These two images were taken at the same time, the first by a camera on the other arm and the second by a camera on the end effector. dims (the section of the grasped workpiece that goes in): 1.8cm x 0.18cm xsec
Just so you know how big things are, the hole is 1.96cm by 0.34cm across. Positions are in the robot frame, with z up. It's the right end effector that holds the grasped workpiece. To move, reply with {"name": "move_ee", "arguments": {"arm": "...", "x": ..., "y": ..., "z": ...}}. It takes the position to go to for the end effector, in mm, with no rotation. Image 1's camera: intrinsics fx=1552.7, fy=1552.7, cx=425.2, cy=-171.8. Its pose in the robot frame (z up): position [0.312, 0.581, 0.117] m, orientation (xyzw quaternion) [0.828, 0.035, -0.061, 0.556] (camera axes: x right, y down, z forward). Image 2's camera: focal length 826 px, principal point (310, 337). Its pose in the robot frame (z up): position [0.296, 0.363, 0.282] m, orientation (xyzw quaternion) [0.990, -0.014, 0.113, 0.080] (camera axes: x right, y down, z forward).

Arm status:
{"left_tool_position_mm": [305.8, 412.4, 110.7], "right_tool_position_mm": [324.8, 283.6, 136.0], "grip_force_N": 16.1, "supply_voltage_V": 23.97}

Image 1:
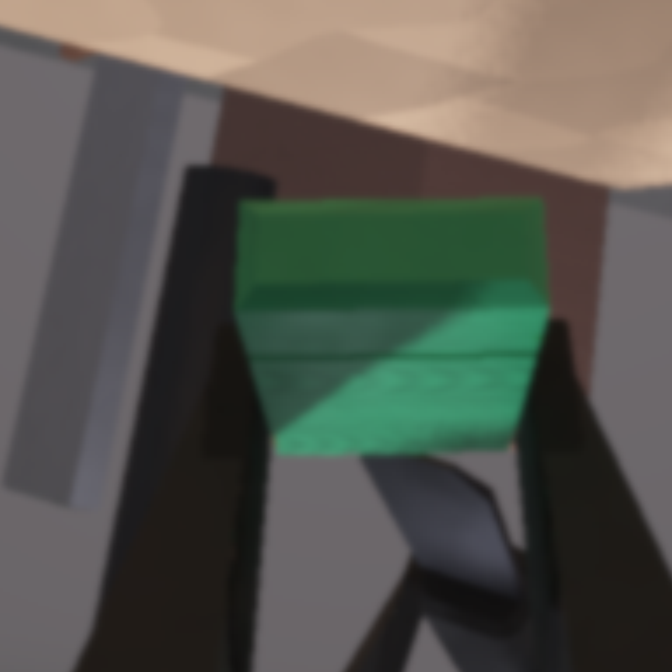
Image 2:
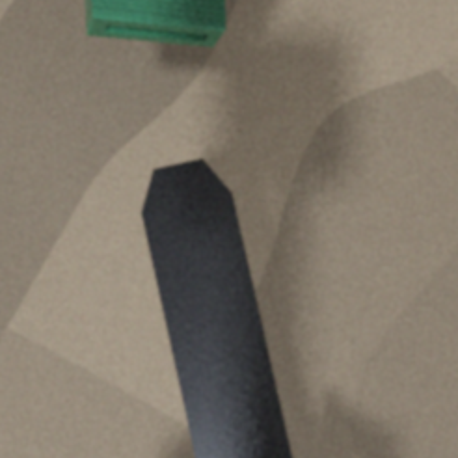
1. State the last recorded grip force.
16.1 N
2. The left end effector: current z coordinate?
110.7
